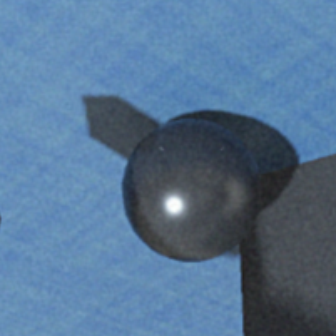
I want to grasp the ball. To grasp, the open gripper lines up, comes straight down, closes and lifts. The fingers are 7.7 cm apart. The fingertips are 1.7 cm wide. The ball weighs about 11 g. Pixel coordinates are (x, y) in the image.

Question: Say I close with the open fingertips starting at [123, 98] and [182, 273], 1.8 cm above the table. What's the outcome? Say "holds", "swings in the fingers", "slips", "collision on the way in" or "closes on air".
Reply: holds
